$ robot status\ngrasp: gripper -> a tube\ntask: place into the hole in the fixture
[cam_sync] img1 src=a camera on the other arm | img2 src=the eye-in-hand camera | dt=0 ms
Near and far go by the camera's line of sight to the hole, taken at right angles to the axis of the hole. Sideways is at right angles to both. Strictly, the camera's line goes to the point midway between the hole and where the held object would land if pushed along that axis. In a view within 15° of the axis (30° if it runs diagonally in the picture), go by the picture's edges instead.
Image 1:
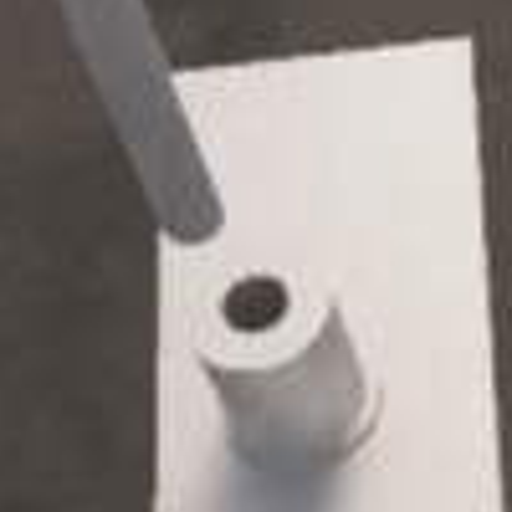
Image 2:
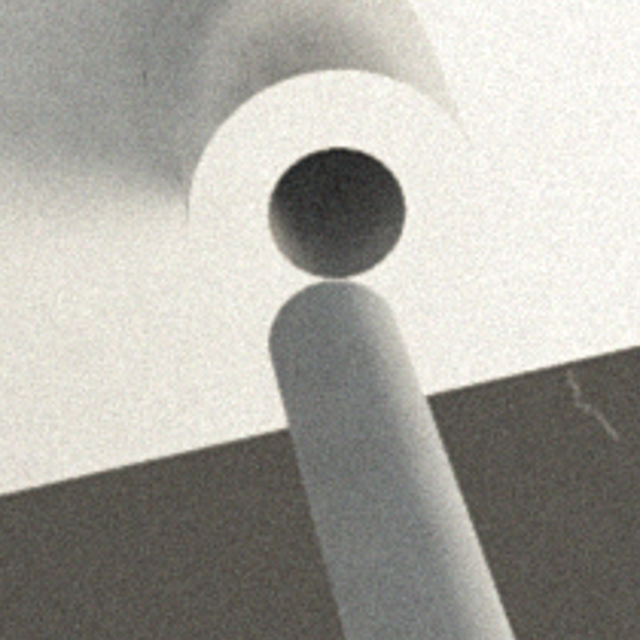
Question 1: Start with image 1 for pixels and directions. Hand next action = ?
Move the tube 3 mm right and 1 mm to the far side. Then push it straight in.
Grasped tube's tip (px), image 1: (194, 219)
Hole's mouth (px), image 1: (255, 303)
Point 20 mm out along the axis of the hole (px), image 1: (222, 230)
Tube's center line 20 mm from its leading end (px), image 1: (156, 131)
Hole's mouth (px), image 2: (336, 213)
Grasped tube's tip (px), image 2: (333, 341)
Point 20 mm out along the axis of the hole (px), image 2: (364, 321)
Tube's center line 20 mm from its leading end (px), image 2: (376, 475)
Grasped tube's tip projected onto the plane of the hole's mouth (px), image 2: (300, 193)
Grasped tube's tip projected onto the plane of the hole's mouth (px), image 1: (240, 319)
